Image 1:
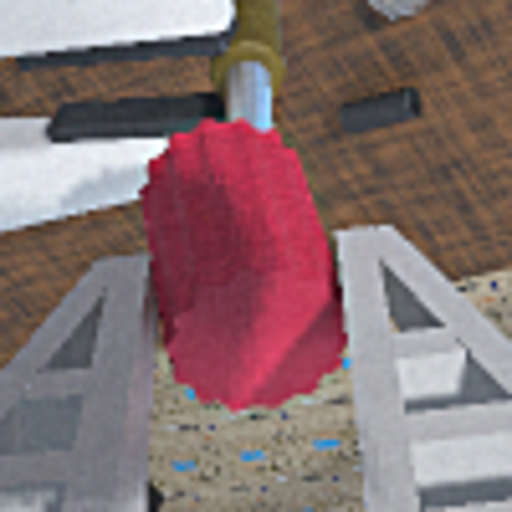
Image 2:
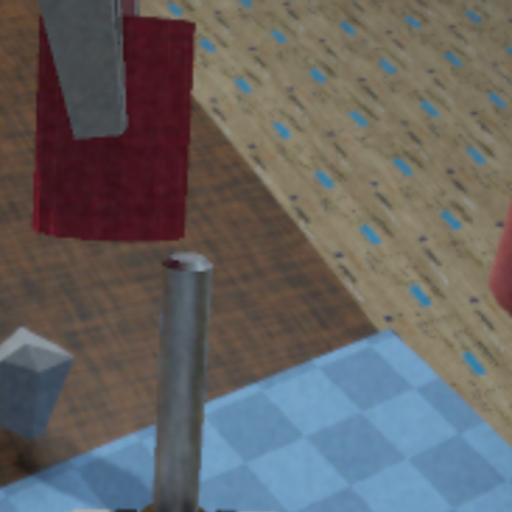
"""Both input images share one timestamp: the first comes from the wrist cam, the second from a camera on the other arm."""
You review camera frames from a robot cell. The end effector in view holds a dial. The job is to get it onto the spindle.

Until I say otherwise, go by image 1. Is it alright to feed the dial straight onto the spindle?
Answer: Not yet. Tilt the dial's tail end 8° left, pivoting on its leading end. Move the dial 3 mm right and 8 mm farther from the camera. Then slide it straight on.

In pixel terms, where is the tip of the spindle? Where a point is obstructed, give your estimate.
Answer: (253, 234)

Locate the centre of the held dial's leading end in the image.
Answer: (221, 187)

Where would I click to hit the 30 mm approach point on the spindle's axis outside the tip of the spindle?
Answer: (262, 463)

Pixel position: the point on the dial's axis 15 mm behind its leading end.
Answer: (247, 290)

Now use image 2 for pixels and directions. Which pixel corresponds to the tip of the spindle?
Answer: (187, 257)

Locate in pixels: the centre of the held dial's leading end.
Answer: (108, 232)

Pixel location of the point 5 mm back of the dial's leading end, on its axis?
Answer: (110, 183)

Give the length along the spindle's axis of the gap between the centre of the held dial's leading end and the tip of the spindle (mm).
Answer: 3

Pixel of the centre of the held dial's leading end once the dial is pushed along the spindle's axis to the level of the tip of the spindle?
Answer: (107, 258)

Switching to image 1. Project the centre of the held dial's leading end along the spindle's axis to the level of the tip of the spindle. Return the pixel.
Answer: (221, 171)

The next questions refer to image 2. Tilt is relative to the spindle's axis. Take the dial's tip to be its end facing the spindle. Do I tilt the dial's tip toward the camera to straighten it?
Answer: No.
